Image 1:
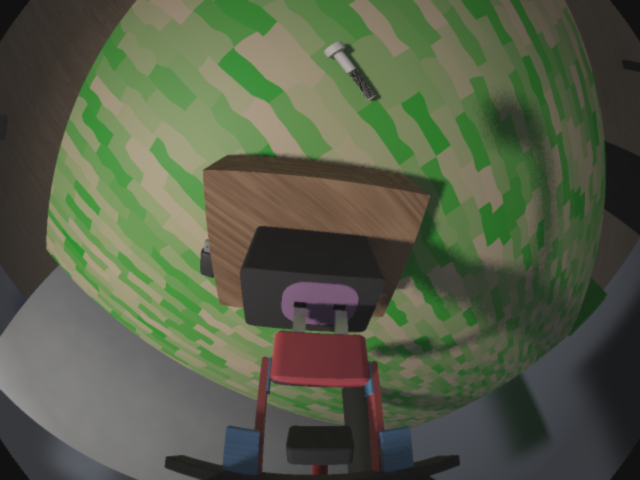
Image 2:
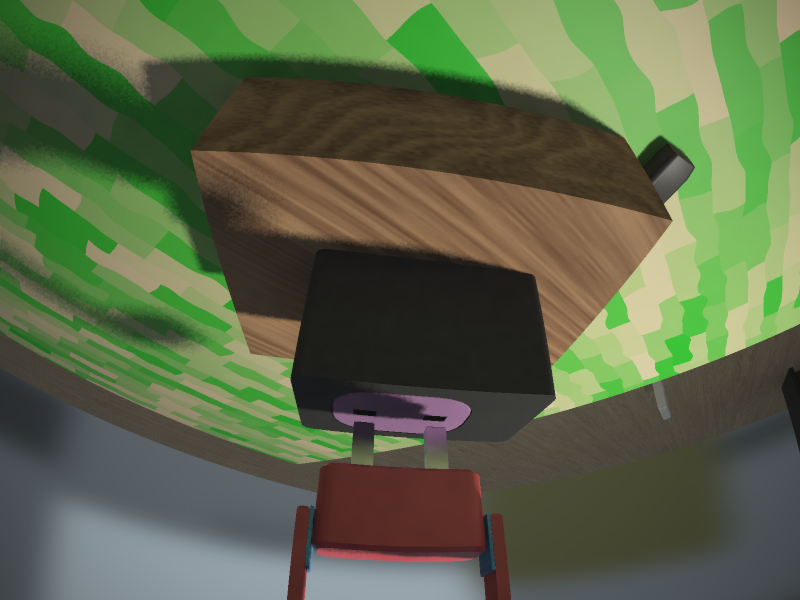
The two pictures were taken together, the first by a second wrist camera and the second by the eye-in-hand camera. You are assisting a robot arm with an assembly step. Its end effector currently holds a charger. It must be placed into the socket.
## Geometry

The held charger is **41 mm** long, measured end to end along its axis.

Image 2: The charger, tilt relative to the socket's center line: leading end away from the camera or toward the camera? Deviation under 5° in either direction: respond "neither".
Away
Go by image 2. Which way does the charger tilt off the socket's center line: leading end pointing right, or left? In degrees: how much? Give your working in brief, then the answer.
Leading end at [399, 427]
30 mm back along its center line: [399, 519]
If it were straight, that would be at [395, 523]
The difference has a component of 3.7 px right
At about 3.6 px/mm, that's 3.7 / 3.6 = 1.0 mm
Its back end leans asin(1.0 / 30) = 2° that way, so its leading end points left
Answer: 2° left
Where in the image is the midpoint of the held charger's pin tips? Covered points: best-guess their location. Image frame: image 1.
[320, 310]
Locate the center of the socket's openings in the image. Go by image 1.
[320, 306]
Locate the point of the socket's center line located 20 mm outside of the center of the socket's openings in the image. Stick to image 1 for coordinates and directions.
[321, 335]
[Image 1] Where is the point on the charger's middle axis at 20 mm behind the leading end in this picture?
[320, 344]
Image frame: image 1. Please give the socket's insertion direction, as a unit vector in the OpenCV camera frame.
[-0.04, -0.51, 0.86]
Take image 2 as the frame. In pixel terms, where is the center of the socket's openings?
[400, 415]
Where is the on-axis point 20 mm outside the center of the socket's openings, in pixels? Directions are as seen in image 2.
[397, 478]
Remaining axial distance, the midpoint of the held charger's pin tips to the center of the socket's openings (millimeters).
3.6 mm
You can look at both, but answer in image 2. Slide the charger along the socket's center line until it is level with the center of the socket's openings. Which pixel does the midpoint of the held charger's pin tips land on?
[400, 416]
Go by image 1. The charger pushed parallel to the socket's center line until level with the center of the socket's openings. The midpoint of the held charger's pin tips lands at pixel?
[320, 305]
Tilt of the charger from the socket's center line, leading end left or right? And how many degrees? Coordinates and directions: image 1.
3° right
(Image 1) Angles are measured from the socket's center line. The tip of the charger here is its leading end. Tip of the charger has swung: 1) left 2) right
2
